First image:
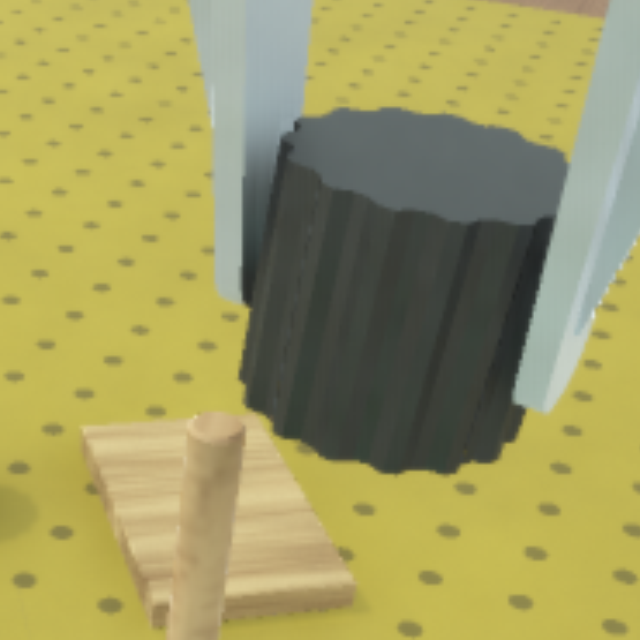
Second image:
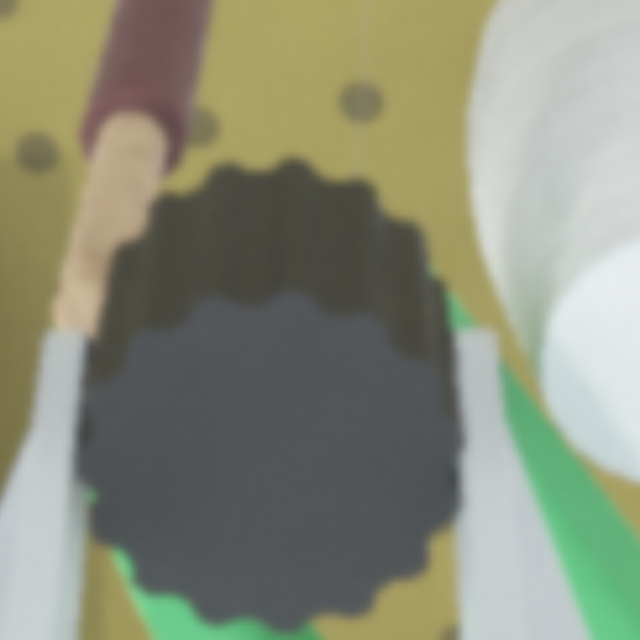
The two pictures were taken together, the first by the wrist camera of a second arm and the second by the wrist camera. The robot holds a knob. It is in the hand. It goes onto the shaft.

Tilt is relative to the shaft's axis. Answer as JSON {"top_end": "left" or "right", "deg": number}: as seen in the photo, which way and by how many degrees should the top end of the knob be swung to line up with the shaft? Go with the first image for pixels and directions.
{"top_end": "left", "deg": 3}
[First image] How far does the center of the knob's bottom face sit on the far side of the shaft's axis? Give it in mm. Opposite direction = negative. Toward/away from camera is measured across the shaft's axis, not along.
-2.4
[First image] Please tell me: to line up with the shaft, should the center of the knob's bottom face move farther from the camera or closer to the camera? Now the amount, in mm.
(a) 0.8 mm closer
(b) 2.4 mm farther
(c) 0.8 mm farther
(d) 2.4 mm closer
b
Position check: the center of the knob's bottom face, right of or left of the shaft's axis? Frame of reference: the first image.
right
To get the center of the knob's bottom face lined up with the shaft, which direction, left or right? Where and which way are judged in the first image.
left
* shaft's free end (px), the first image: (217, 424)
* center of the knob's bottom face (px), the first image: (377, 400)
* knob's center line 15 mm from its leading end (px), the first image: (418, 239)
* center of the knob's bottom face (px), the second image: (274, 320)
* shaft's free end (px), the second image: (91, 316)
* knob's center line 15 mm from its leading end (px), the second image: (271, 422)
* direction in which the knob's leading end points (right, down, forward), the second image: [0.00, -0.49, 0.87]
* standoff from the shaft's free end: 6.0 mm
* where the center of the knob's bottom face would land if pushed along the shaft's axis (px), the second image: (278, 281)
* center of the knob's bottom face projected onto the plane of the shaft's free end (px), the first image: (365, 457)
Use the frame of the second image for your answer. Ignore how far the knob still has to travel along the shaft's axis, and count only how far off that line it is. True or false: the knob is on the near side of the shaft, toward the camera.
True
